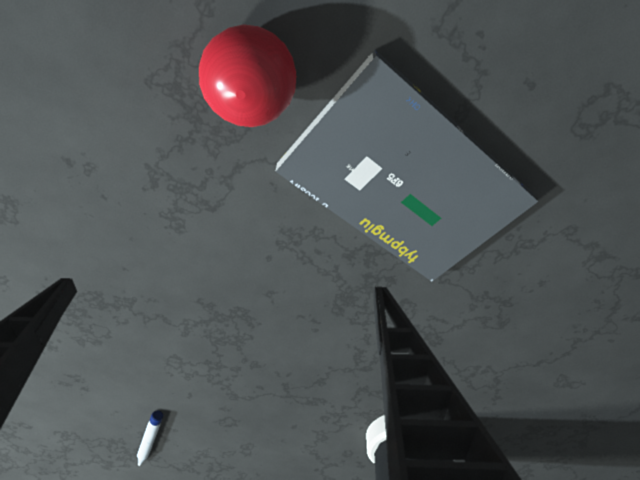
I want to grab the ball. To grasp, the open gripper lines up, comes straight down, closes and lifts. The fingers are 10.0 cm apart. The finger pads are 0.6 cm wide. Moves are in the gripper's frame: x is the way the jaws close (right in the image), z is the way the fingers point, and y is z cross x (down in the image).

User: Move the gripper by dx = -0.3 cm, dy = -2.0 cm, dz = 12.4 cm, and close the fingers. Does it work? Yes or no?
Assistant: Yes

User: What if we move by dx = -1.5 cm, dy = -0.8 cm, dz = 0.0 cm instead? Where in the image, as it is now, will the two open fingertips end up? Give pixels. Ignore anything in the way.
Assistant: (21, 266) and (328, 274)

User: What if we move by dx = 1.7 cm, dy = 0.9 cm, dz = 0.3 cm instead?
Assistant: (135, 297) and (421, 305)
